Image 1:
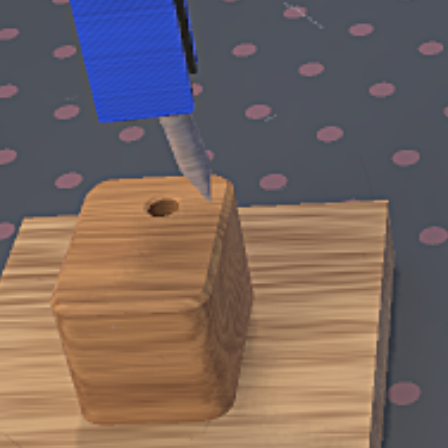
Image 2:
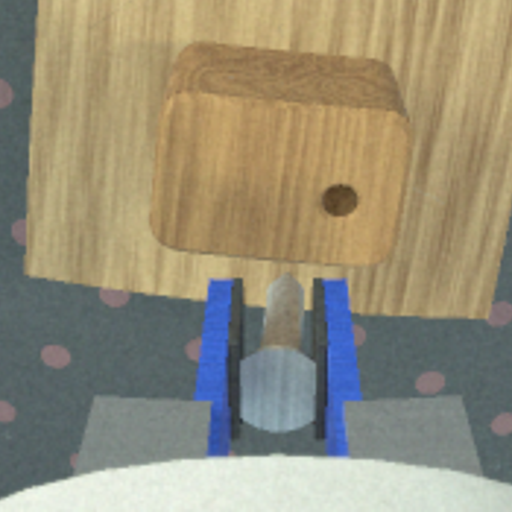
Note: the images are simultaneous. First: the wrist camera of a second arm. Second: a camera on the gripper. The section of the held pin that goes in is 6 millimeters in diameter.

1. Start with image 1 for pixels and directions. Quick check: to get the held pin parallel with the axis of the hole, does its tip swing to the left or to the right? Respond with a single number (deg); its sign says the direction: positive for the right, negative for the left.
-9
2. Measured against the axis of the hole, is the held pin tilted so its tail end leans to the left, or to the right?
Left
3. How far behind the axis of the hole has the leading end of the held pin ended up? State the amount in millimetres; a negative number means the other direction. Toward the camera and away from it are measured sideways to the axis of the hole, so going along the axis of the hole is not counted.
-10.7
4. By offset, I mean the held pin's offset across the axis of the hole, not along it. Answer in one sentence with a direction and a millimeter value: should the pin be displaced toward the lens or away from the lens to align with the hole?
It should be displaced 10.7 mm away from the lens.
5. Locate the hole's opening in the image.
(163, 205)
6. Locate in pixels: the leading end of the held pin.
(209, 200)
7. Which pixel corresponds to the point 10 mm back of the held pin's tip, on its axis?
(193, 160)
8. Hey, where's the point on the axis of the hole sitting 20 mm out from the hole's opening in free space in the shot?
(144, 122)
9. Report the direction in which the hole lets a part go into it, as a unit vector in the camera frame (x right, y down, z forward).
[0.09, 0.80, 0.59]
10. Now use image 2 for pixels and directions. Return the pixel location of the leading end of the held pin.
(287, 274)
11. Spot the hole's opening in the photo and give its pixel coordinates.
(340, 203)
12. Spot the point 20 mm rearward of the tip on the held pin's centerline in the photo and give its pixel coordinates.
(283, 321)
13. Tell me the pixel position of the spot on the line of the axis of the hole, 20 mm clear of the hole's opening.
(347, 258)
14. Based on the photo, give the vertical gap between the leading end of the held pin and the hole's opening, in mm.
6.3
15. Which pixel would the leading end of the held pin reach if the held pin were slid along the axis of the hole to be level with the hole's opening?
(287, 256)
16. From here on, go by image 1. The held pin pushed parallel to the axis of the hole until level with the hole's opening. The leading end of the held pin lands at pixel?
(214, 225)
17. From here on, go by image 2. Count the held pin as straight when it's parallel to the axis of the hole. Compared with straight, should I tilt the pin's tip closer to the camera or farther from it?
Closer to the camera.
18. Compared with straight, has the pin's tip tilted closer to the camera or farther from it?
Farther from the camera.
